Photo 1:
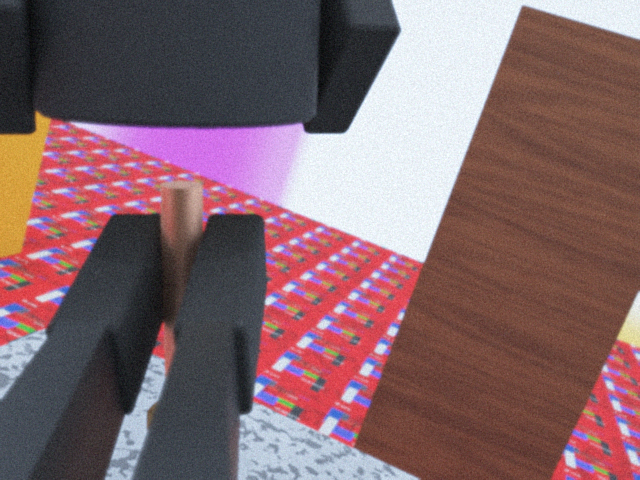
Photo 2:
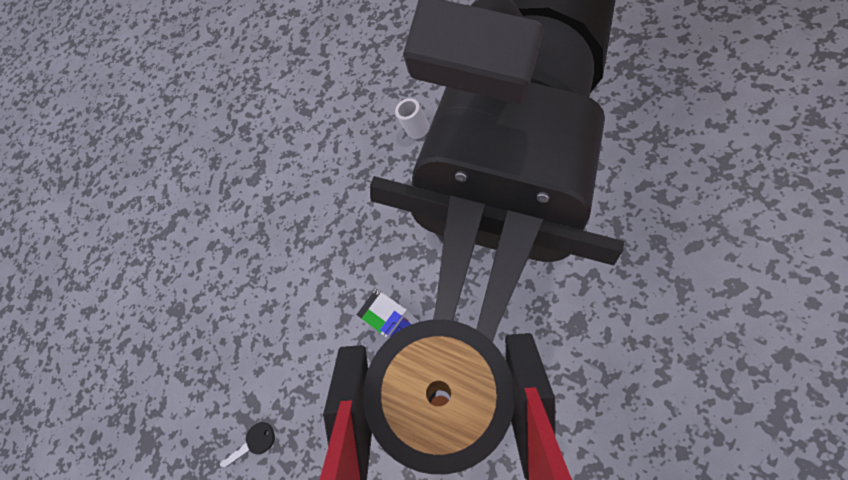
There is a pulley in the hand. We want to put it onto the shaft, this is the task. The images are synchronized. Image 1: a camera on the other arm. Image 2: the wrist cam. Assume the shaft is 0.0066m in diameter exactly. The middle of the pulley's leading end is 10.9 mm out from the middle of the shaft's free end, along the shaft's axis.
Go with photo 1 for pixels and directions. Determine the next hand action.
It's lined up and straight, so push it straight on.
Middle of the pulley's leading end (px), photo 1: (180,114)
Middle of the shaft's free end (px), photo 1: (181,184)
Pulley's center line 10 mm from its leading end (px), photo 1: (179,47)
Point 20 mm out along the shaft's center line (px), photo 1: (179,53)
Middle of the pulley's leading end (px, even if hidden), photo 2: (440,402)
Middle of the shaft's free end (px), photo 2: (440,405)
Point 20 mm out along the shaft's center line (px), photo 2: (439,398)
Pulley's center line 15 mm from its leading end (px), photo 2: (439,396)
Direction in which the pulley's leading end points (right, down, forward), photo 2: [0.04, 0.36, 0.93]
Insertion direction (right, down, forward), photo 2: [0.04, 0.36, 0.93]
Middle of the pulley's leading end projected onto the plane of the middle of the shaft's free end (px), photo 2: (440,405)
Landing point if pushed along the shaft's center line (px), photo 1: (181,184)
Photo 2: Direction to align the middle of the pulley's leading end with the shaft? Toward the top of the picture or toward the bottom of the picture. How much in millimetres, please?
0.0 mm
